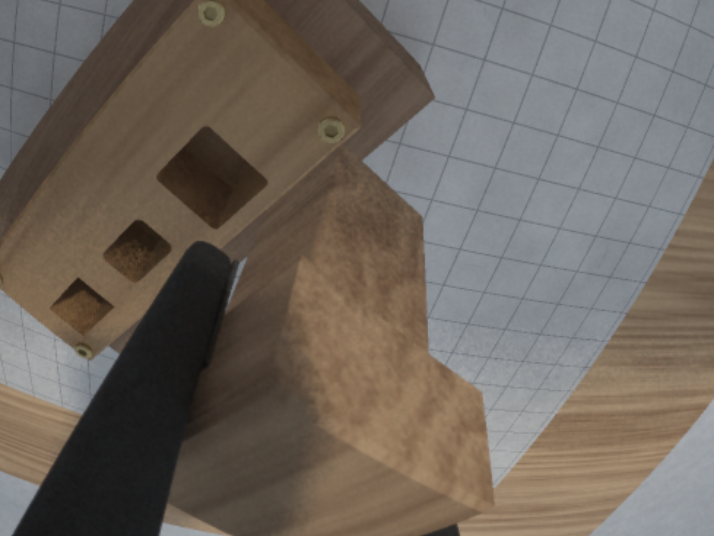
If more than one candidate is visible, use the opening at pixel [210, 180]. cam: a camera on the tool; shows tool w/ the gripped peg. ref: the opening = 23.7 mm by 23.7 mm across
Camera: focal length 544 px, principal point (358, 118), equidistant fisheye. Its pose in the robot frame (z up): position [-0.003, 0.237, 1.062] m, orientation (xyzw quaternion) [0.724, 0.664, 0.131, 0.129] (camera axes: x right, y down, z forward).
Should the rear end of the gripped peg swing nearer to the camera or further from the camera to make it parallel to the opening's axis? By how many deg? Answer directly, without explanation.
3° nearer

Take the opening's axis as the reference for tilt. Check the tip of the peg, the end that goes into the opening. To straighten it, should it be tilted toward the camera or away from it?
Away from it

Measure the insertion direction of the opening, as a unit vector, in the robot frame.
[0.00, 0.00, -1.00]
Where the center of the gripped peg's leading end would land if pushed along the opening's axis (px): (344, 143)

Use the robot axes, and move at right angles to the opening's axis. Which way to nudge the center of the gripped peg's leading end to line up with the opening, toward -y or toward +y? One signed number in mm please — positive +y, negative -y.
-38.0

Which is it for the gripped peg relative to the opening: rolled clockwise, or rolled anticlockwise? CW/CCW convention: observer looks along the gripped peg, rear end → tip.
Anticlockwise

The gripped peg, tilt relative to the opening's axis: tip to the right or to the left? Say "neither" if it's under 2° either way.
Right

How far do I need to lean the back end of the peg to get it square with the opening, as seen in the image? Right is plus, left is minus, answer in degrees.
5°
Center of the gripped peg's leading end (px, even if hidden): (344, 213)

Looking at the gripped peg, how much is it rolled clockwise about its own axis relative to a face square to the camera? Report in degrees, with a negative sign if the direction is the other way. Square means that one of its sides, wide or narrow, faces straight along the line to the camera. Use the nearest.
+36
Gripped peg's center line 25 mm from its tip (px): (329, 293)

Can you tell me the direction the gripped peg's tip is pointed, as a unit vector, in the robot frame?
[-0.02, 0.09, -1.00]

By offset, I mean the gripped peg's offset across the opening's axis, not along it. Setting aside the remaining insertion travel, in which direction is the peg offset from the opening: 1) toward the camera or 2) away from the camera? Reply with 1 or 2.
1
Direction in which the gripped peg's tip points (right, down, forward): [0.07, -0.38, 0.92]
